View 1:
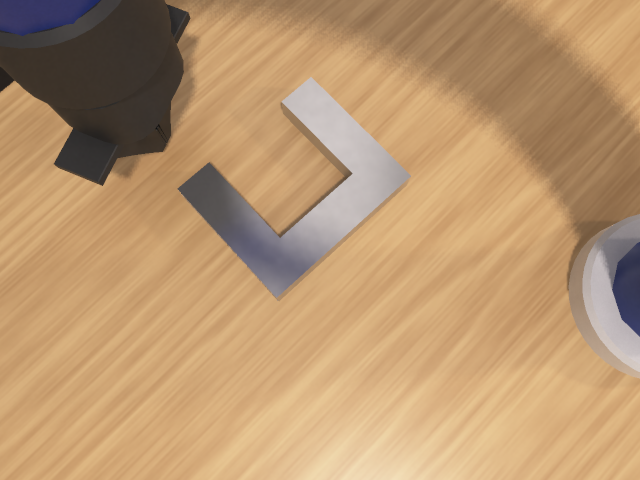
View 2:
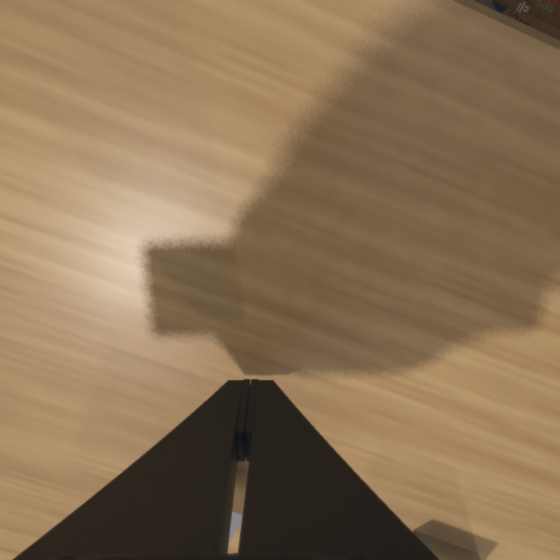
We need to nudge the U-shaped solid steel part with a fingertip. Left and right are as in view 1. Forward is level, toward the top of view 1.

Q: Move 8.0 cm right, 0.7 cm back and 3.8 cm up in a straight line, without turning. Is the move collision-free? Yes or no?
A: Yes
